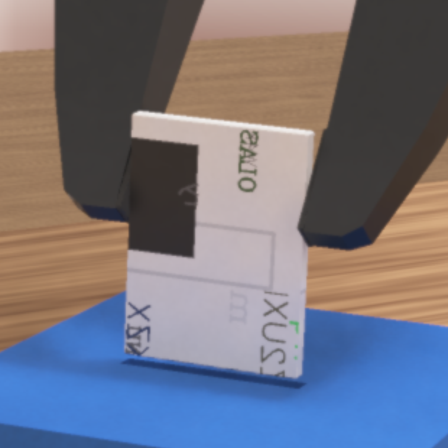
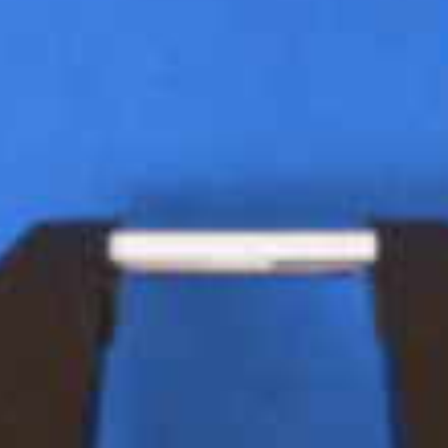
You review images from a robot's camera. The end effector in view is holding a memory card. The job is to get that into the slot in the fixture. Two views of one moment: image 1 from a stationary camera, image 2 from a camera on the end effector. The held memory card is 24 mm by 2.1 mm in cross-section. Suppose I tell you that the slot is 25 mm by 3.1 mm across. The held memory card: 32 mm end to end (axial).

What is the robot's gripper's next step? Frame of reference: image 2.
It's lined up and straight, so push it straight in.

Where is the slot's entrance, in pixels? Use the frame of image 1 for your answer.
(212, 373)

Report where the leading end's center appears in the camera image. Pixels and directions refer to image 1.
(212, 364)

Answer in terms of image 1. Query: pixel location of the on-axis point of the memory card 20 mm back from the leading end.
(218, 214)

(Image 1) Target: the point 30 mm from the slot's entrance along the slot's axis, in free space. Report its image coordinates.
(221, 146)

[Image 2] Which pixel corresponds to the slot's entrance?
(244, 262)

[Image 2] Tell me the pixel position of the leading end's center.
(245, 262)

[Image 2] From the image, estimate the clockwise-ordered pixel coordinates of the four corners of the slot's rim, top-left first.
(130, 248), (357, 248), (357, 276), (130, 276)

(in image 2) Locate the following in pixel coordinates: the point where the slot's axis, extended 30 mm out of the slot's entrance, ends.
(244, 248)

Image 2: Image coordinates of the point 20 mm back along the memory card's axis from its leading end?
(244, 253)

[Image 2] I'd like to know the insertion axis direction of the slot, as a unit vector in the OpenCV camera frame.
[0.00, 0.10, 1.00]

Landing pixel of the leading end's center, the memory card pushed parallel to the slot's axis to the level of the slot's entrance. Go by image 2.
(245, 262)

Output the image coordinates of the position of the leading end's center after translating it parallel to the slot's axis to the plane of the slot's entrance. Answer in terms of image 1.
(211, 373)

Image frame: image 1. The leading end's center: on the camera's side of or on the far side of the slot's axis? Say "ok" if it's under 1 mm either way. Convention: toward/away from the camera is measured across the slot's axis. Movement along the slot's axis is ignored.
ok
